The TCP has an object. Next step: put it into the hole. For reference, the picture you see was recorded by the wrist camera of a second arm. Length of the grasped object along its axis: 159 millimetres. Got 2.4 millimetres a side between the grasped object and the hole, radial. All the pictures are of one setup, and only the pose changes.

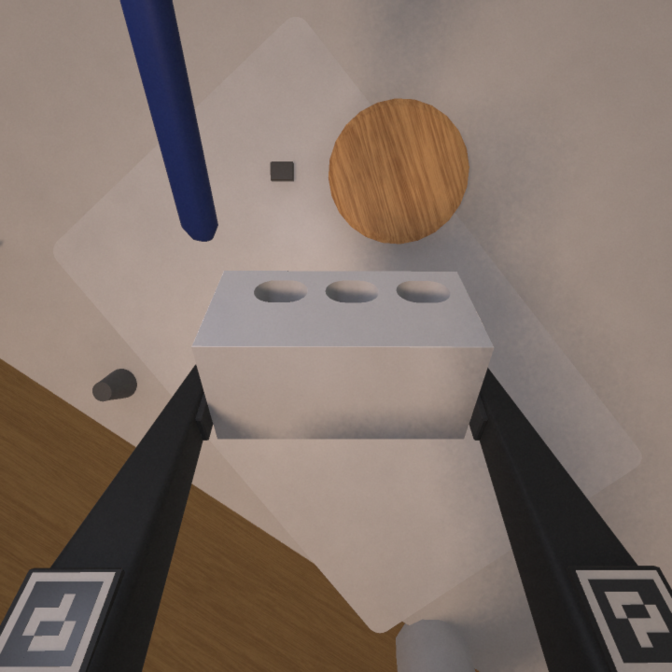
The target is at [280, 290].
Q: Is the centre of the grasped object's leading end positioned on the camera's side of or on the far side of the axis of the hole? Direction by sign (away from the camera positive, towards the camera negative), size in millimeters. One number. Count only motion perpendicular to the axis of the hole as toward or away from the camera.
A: +17.2
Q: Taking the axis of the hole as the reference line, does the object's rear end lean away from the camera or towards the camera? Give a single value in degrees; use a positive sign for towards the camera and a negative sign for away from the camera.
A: +3
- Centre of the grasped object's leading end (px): [202, 237]

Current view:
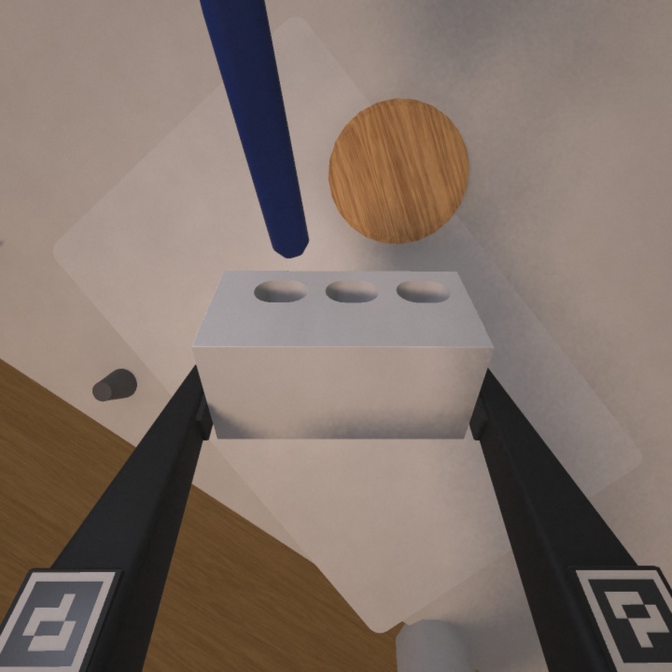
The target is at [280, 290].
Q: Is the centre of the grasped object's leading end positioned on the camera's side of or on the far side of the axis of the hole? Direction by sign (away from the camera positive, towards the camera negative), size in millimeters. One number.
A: +9.4
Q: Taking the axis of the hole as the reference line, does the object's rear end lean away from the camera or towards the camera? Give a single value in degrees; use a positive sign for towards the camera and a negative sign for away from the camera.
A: +18
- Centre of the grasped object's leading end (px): [293, 252]

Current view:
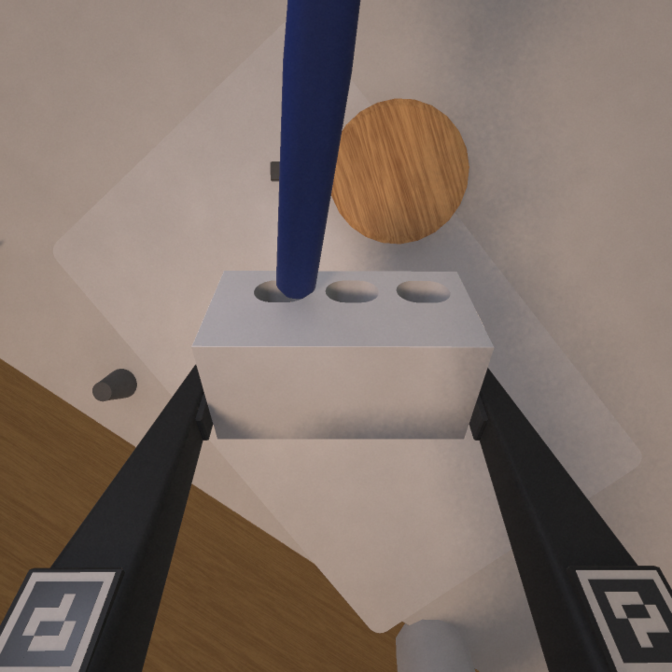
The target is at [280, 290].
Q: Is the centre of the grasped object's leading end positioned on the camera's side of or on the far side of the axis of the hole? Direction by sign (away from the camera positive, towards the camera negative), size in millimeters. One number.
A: -3.1
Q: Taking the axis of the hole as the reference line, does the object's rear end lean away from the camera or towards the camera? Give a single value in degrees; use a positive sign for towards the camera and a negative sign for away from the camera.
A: +21
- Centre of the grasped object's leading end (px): [295, 292]

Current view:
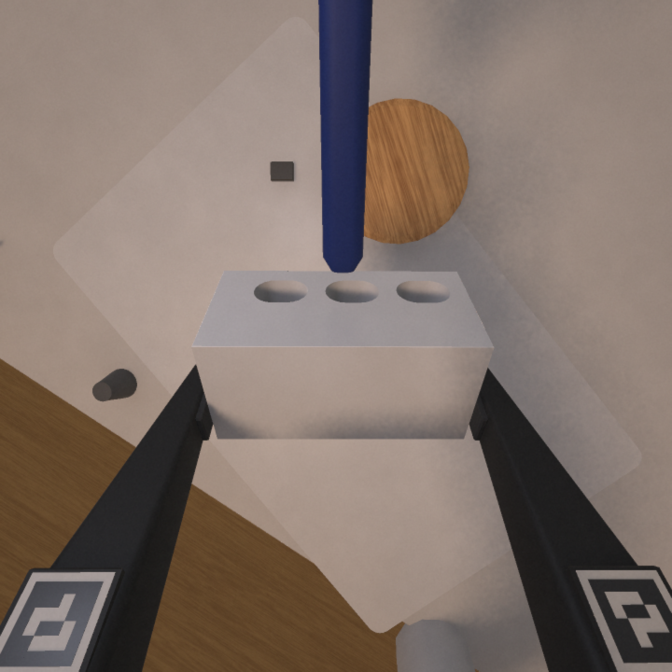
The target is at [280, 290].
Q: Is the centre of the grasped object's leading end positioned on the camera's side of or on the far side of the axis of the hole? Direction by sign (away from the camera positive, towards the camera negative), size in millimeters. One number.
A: -2.0
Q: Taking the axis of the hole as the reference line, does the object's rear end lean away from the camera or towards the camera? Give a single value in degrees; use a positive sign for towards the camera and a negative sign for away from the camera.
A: -7
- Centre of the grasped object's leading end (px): [342, 269]

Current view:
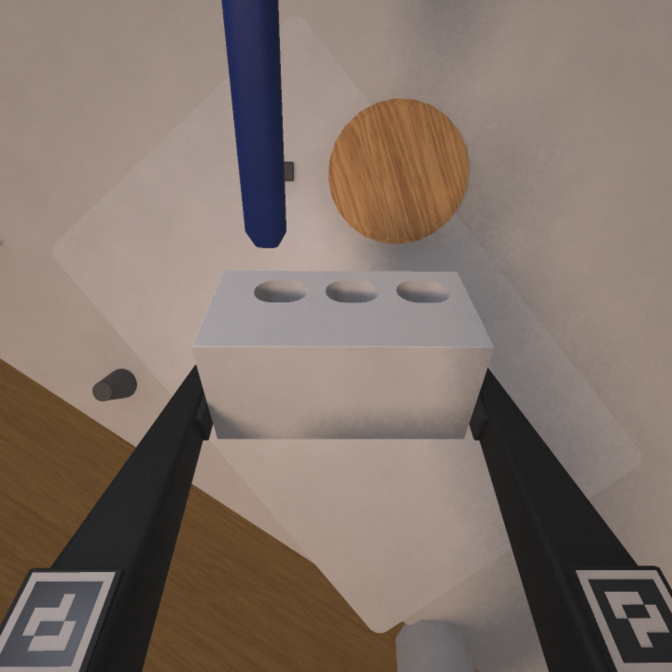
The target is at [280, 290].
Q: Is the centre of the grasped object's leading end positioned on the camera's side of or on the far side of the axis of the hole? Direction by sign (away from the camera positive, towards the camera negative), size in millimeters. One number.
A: +1.4
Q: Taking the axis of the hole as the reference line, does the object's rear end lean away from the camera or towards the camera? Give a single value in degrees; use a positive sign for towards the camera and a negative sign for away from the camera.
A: -1
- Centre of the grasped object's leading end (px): [266, 244]

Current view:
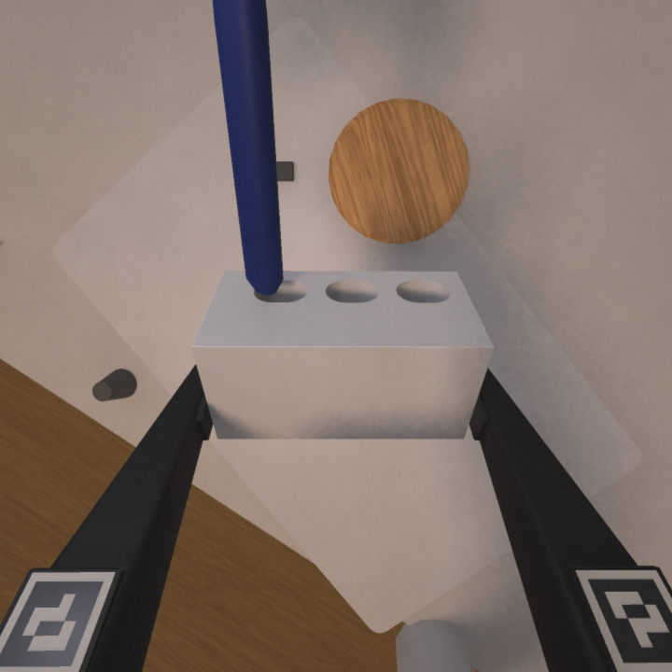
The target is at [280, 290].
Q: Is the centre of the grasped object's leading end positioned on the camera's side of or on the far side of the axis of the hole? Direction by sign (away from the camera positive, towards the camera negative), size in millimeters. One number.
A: -2.5
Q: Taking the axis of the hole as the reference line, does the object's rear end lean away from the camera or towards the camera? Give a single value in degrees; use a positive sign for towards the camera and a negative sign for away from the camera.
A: -2
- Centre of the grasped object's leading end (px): [265, 290]

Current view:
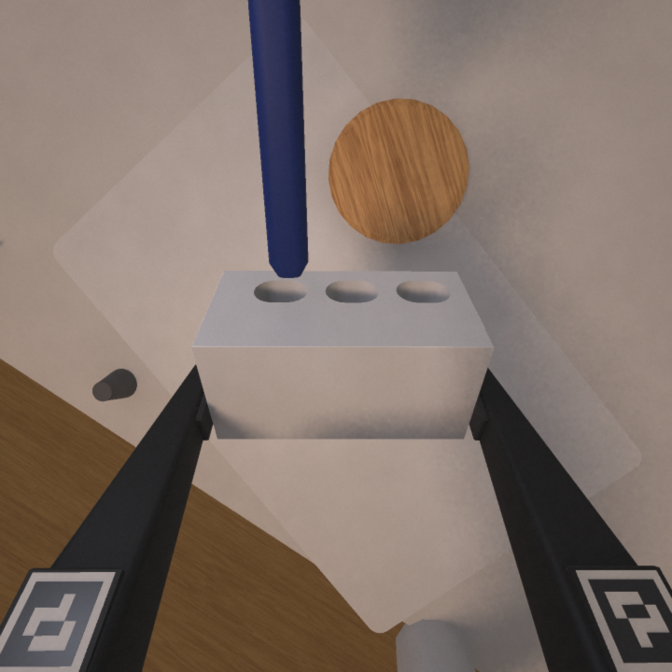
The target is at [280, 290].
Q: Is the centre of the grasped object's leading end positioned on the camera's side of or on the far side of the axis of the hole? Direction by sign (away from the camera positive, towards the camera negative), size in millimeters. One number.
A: -0.5
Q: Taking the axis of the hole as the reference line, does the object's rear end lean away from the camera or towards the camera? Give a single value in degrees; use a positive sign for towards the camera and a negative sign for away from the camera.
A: -10
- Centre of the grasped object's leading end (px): [289, 275]

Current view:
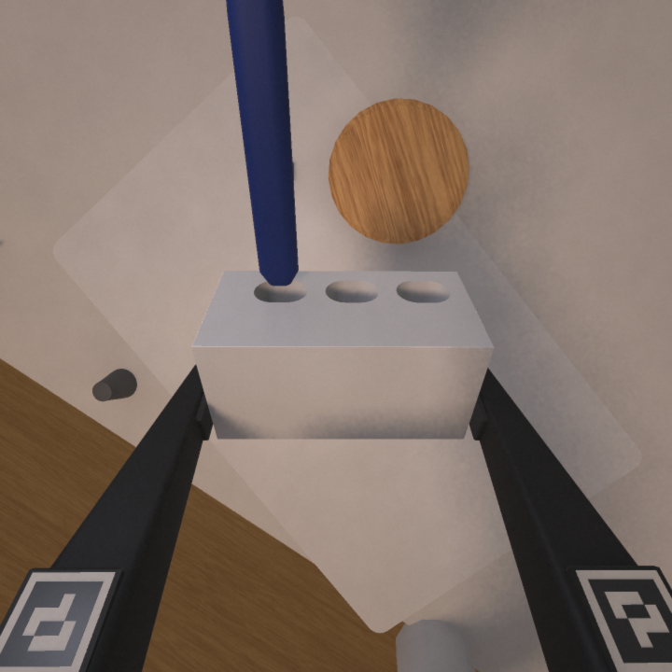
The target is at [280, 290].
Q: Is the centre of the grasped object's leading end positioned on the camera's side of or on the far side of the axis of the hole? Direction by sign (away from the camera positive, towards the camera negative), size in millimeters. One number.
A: 0.0
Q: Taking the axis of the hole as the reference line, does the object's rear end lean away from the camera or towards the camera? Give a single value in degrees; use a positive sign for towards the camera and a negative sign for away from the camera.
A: 0
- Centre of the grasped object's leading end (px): [280, 282]
